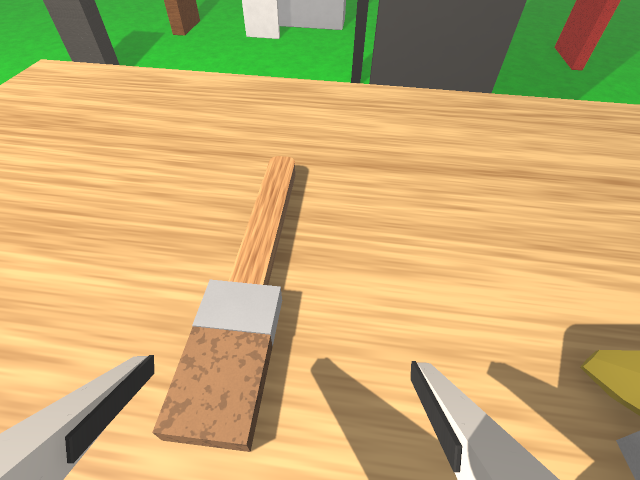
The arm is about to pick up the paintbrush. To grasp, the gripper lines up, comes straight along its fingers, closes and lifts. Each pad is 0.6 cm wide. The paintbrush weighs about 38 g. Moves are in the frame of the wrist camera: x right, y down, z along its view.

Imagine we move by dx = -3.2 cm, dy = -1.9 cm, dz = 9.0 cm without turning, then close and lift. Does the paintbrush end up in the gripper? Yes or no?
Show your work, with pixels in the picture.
Open fingertips: [172, 270] and [309, 274]
Their height above the table: 0.7 cm
Way in: clear.
The fingers overlap it by 1.3 cm from their tips.
Width at the pads: 3.0 cm
Once gripped, the pads press on it about 5° from head-on.
Weight: about 38 g
Center of mass: [249, 282]
The pads can hold that.
Answer: Yes
